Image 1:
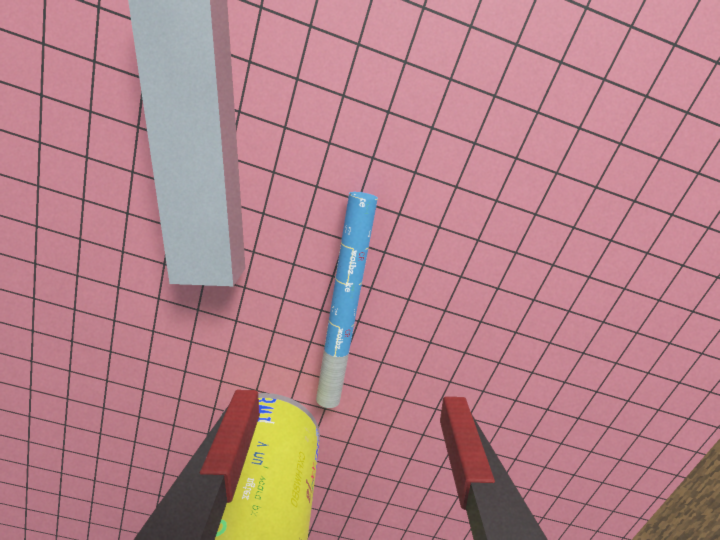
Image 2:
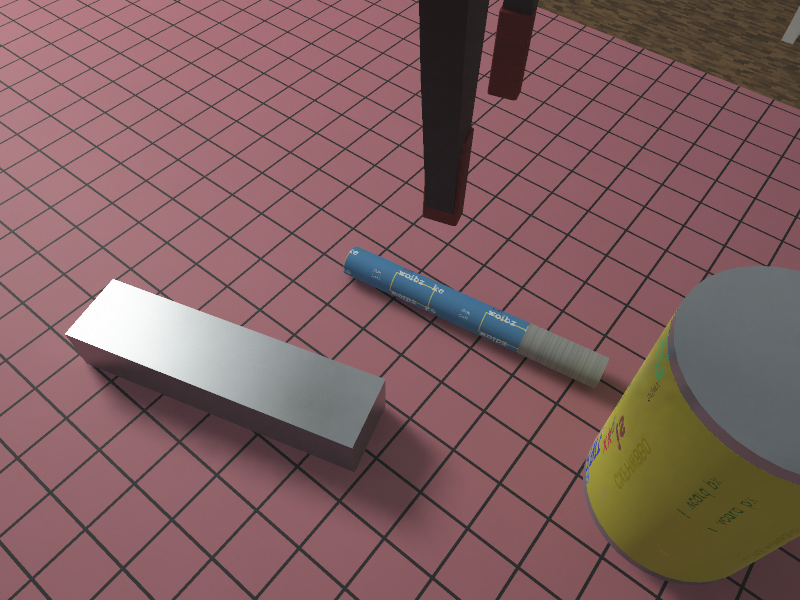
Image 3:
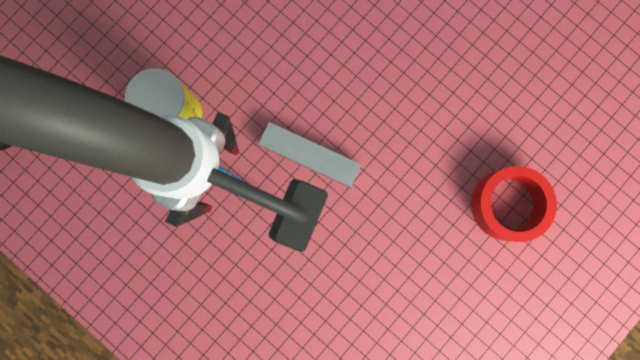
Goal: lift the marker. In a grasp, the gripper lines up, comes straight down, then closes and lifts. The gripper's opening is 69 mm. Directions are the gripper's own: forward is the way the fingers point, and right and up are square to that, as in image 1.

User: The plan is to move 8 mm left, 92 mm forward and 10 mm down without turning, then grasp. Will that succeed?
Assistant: No.

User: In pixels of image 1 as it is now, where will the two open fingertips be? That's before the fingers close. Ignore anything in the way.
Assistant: (281, 311) and (397, 315)
